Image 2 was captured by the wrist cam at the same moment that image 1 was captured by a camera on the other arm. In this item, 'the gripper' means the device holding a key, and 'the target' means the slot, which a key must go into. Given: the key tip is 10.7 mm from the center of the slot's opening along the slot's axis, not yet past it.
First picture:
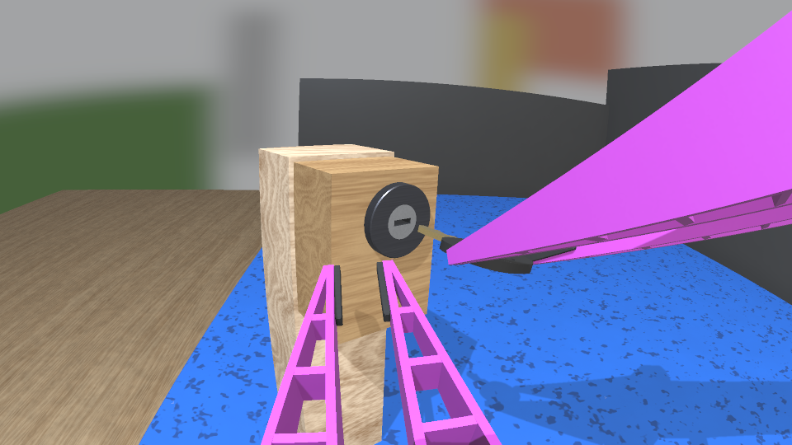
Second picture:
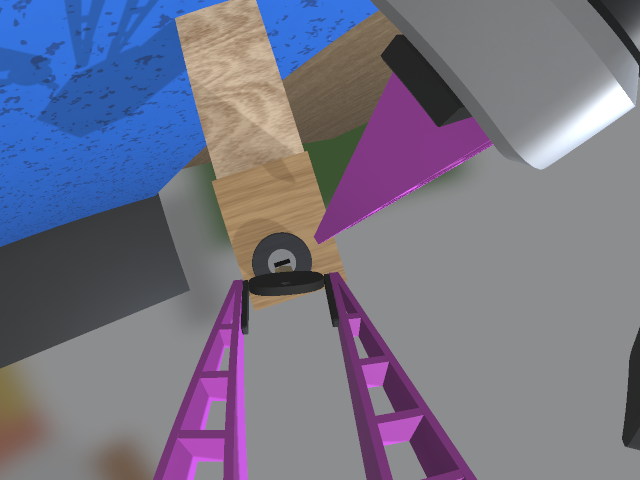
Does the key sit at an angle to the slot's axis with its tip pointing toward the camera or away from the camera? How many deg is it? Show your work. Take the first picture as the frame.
If it were straight, the key would be seen about 45° from end-on
It's seen about 43° from end-on
Its tail end leans 45 - 43 = 2° toward the camera, so its tip points away from the camera
So: Away, 2°

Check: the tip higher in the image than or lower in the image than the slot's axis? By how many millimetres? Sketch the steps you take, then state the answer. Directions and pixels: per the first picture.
Tip at [420, 227], slot at [402, 222]
Gap along the axis ≈ 10.7 mm
Pushed straight in, it lands at [402, 220]
Its miss has a component of 1.5 px up in the image
Scale that way ≈ 2.63 px/mm
Offset = 1.5 / 2.63 = 0.6 mm
So: Higher, 0.6 mm

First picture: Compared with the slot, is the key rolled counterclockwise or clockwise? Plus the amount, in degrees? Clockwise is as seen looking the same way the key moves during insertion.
Clockwise, 14°

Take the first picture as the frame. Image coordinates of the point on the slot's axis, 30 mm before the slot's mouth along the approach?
[459, 245]

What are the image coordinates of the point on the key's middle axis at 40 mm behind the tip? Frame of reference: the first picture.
[507, 263]

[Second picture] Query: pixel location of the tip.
[282, 268]

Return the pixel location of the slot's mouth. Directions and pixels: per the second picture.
[282, 263]

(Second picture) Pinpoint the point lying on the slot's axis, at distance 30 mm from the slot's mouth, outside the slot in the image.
[282, 274]

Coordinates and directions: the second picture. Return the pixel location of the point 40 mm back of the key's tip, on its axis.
[287, 287]

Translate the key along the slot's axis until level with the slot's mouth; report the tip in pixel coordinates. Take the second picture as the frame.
[282, 264]
